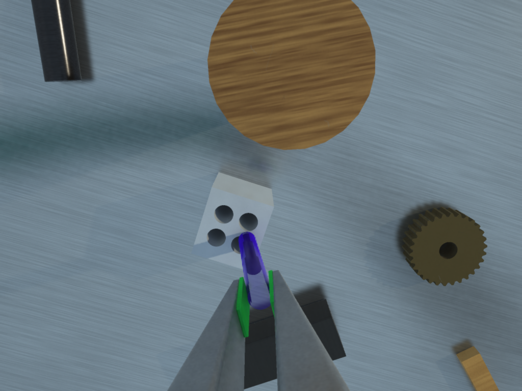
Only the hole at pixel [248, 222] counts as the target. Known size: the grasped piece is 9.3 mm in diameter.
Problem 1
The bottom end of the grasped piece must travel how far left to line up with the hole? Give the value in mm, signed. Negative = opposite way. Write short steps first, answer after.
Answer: Tip at (246, 239), hole at (248, 222)
Gap along the axis ≈ 0.6 mm
Pushed straight in, it lands at (246, 239)
Its miss has a component of 0.2 px left
Scale that way ≈ 1.87 px/mm
Offset = 0.2 / 1.87 = 0.1 mm
So: -0.1

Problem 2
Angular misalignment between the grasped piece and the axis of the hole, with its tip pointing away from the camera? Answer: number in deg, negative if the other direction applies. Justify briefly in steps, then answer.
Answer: Tip at (246, 239)
50 mm back along its center line: (254, 271)
If it were straight, that would be at (244, 280)
The difference has a component of 8.9 px towards the camera
At about 2.19 px/mm, that's 8.9 / 2.19 = 4.1 mm
Its back end leans asin(4.1 / 50) = 5° that way, so its tip points away from the camera
So: 5

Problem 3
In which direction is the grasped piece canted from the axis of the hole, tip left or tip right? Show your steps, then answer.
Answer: Tip at (246, 239)
50 mm back along its center line: (254, 271)
If it were straight, that would be at (244, 280)
The difference has a component of 9.9 px right
At about 2.37 px/mm, that's 9.9 / 2.37 = 4.2 mm
Its back end leans asin(4.2 / 50) = 5° that way, so its tip points left
So: Left

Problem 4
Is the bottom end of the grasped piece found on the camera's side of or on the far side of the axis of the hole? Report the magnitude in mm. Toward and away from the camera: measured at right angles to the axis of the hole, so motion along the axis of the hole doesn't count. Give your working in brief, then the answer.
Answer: Tip at (246, 239), hole at (248, 222)
Gap along the axis ≈ 0.6 mm
Pushed straight in, it lands at (246, 239)
Its miss has a component of 17.2 px away from the camera
Scale that way ≈ 1.78 px/mm
Offset = 17.2 / 1.78 = 9.7 mm
So: 9.7 mm to the far side
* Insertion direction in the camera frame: [0.00, -0.24, 0.97]
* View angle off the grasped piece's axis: 16°
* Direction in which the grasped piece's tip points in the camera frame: [-0.09, -0.17, 0.98]
